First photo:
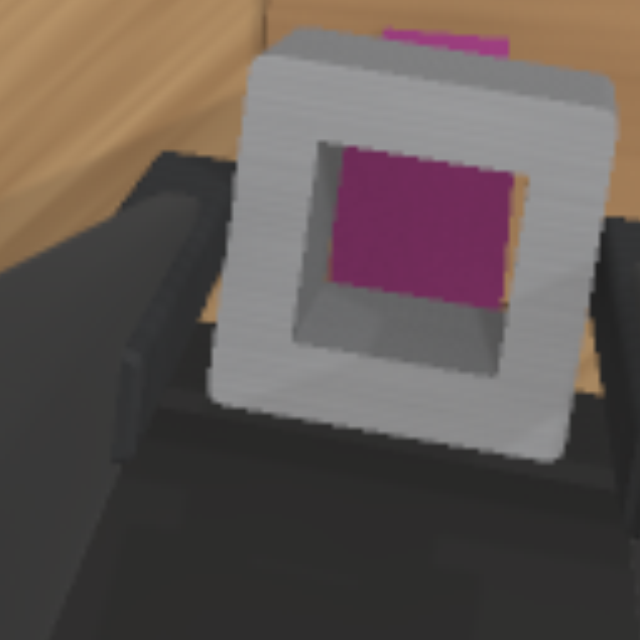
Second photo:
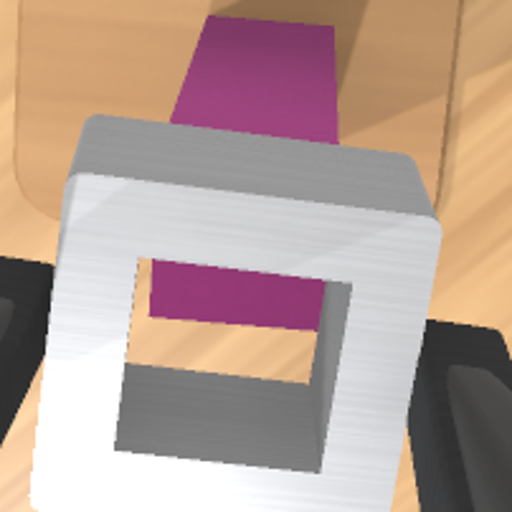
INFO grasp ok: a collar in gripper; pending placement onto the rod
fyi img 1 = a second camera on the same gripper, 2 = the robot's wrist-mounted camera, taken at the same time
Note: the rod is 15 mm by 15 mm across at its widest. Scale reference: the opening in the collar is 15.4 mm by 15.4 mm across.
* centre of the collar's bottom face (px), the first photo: (429, 207)
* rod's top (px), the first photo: (421, 223)
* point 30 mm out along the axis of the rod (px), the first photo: (401, 352)
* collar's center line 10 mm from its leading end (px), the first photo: (416, 241)
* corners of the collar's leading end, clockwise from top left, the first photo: (291, 23), (616, 75), (564, 388), (249, 334)
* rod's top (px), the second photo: (242, 242)
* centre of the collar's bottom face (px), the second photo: (230, 288)
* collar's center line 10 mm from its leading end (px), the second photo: (231, 339)
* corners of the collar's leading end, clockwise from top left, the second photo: (84, 111), (418, 154), (365, 451), (49, 416)
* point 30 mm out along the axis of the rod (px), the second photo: (219, 400)
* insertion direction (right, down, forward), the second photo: [0.02, -0.28, 0.96]
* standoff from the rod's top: 0.0041 m
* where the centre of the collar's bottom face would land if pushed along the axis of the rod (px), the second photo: (233, 270)
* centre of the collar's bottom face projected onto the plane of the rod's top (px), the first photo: (431, 194)
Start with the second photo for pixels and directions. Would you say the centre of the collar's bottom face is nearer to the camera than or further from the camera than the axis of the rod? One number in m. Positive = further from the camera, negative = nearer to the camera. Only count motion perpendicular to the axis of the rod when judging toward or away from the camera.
0.0026
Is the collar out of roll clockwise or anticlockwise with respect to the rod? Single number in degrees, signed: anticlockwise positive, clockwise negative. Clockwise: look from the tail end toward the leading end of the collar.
-4
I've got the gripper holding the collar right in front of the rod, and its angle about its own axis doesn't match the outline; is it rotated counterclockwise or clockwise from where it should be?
It's rotated 4° clockwise from where it should be.
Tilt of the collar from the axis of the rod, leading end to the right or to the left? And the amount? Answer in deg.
4° left
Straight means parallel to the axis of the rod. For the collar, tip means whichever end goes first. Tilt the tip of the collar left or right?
Right
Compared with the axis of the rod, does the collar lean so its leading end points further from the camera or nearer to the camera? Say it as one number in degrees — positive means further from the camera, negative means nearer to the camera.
0
